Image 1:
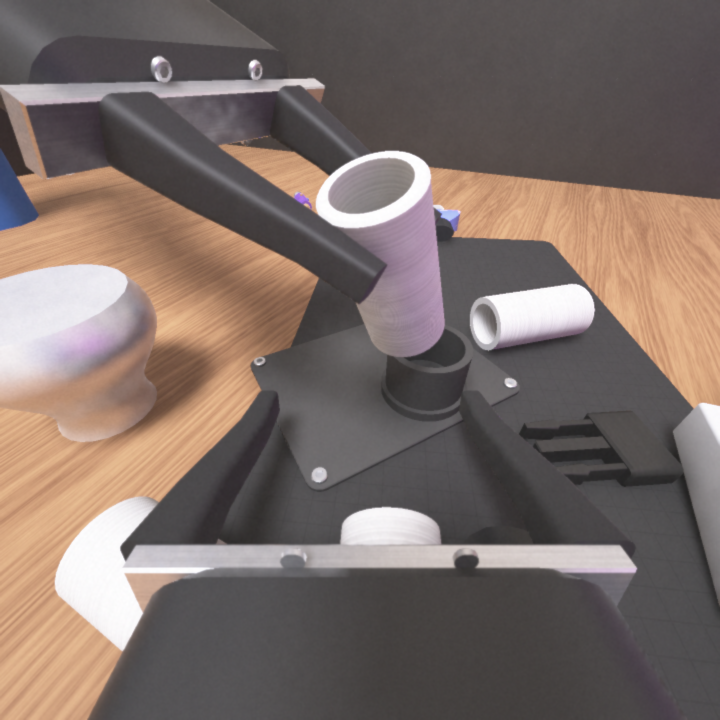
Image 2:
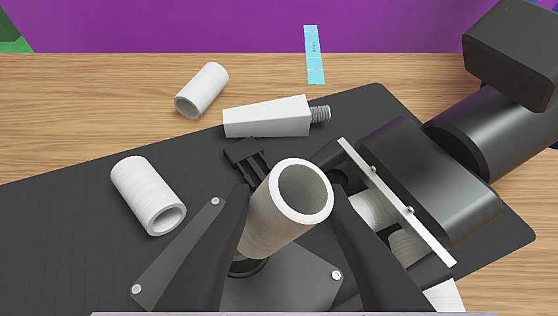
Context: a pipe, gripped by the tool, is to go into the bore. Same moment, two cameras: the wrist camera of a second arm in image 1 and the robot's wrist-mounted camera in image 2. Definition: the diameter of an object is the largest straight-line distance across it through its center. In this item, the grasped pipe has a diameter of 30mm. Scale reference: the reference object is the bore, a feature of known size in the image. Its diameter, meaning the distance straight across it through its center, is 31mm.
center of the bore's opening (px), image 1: (430, 344)
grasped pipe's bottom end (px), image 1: (405, 324)
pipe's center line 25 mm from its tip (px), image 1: (394, 280)
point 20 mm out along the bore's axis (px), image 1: (436, 306)
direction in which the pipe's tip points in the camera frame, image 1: [0.26, 0.51, 0.82]
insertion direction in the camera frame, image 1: [-0.01, 0.76, 0.65]
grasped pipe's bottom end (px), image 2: (256, 232)
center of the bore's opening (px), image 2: (237, 231)
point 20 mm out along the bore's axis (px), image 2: (233, 216)
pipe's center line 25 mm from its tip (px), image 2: (272, 217)
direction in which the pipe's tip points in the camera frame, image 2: [-0.39, 0.50, 0.77]
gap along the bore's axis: 16 mm
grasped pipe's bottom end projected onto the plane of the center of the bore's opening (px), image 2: (257, 243)
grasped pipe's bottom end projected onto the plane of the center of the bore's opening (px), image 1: (402, 356)
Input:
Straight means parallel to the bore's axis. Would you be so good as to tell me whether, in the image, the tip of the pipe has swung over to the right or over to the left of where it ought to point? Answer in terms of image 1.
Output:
It has swung 11.4° over to the right.
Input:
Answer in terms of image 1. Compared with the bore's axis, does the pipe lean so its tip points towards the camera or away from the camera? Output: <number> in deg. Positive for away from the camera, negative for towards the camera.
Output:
+20.8
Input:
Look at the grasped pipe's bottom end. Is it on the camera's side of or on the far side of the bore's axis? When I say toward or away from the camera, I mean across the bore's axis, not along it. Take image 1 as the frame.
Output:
camera's side
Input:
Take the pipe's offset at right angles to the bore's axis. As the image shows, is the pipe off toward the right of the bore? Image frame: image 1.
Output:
No
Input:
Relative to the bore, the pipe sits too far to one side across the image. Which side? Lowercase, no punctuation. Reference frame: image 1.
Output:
left
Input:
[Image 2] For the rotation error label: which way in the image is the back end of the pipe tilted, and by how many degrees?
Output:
Right, 20.5°
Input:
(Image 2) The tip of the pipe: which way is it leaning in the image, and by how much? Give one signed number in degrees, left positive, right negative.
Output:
20.5°
